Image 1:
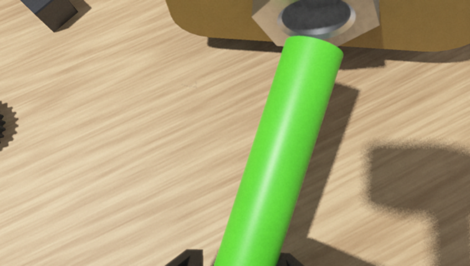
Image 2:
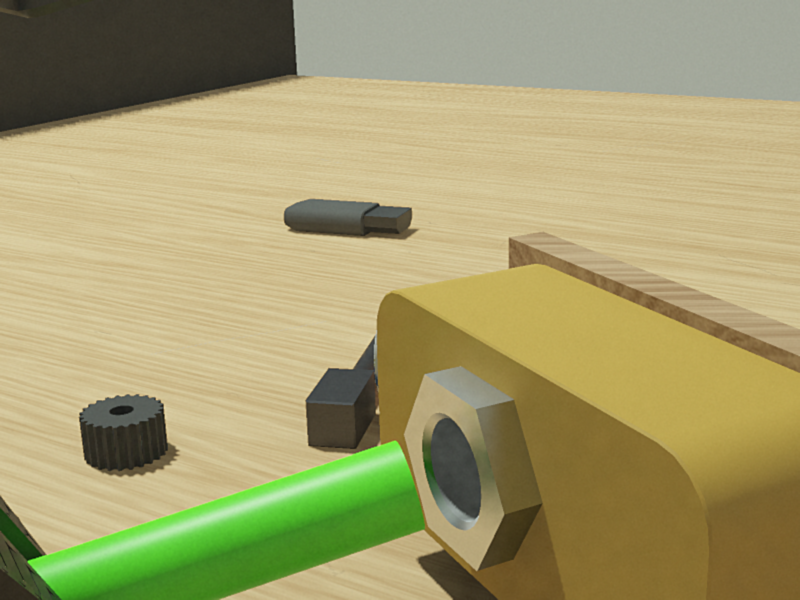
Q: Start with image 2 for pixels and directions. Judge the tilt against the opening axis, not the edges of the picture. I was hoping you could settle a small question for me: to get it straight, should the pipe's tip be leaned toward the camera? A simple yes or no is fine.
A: No
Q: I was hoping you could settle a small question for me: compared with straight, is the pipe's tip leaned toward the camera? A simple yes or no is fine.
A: Yes
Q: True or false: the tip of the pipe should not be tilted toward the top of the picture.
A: True
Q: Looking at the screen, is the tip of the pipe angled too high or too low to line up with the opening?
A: Too high
